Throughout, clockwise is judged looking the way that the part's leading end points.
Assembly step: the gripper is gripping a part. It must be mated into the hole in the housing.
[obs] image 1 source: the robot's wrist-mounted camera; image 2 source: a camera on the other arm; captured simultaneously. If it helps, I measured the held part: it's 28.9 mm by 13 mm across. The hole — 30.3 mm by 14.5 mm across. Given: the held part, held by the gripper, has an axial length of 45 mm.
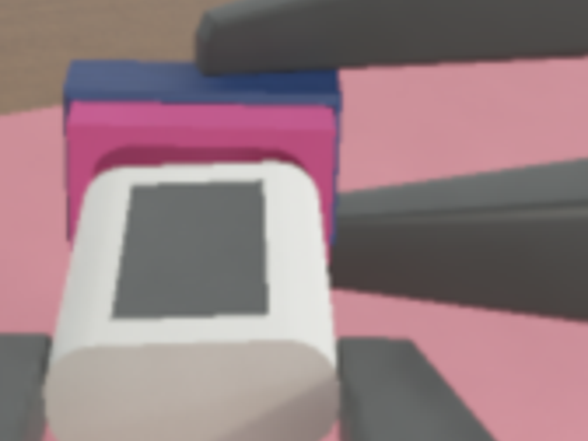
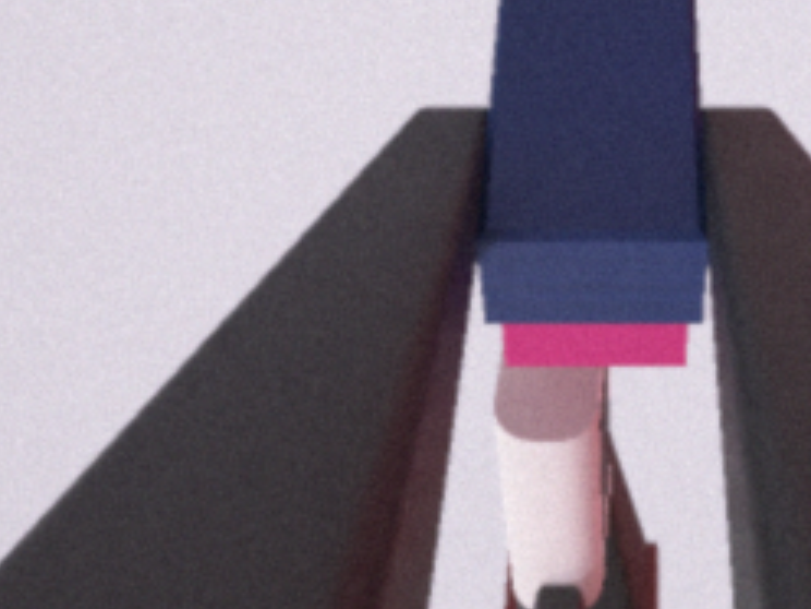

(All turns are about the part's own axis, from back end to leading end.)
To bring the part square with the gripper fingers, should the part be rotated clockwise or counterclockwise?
Clockwise

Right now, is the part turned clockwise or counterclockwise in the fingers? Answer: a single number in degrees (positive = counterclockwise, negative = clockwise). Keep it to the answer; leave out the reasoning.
3
